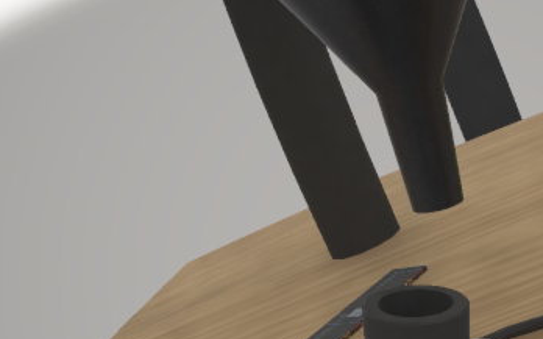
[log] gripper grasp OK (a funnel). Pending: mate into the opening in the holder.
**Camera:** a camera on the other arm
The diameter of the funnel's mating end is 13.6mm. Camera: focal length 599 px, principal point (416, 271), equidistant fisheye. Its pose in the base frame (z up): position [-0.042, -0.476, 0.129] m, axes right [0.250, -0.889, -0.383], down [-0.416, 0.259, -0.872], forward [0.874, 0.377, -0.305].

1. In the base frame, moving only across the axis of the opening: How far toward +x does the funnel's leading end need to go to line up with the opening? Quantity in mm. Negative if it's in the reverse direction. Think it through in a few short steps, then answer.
Move to the right ≈ -5.2 mm, along [0.25, -0.90, -0.35]
Move further from the camera ≈ -9.2 mm, along [0.96, 0.27, -0.02]
x: -5.2 × 0.25 + -9.2 × 0.96 = -10.1 mm
Final answer: -10.1

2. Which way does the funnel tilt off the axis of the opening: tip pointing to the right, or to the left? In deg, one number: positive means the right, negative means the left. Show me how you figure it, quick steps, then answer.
Tip at (438, 204)
30 mm back along its center line: (403, 62)
If it were straight, that would be at (433, 57)
The difference has a component of 30.7 px to the left
At about 5.06 px/mm, that's 30.7 / 5.06 = 6.1 mm
Its rear end leans asin(6.1 / 30) = 12° that way, so its tip points to the right
Final answer: 12

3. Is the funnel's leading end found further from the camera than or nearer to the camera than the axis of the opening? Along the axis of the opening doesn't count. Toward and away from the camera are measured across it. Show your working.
Tip at (438, 204), opening at (415, 302)
Gap along the axis ≈ 18.0 mm
Pushed straight in, it lands at (440, 286)
Its miss has a component of 15.4 px further from the camera
Scale that way ≈ 1.68 px/mm
Offset = 15.4 / 1.68 = 9.2 mm
Final answer: Further

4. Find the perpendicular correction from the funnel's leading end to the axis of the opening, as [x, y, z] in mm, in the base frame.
[-10.2, 2.3, 2.0]

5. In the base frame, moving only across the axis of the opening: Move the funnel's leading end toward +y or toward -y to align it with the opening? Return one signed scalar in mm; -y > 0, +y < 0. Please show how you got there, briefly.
Move to the right ≈ -5.2 mm, along [0.25, -0.90, -0.35]
Move further from the camera ≈ -9.2 mm, along [0.96, 0.27, -0.02]
y: -5.2 × -0.9 + -9.2 × 0.27 = 2.2 mm
Final answer: -2.2

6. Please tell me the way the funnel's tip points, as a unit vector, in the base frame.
[-0.02, 0.15, -0.99]

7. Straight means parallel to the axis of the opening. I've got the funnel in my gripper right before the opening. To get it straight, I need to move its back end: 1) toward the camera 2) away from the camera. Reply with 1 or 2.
2

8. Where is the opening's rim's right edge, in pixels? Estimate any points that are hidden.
(454, 301)

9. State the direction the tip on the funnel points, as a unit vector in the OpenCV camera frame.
[0.24, 0.91, 0.34]

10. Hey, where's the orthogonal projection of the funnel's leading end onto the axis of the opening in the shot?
(412, 214)
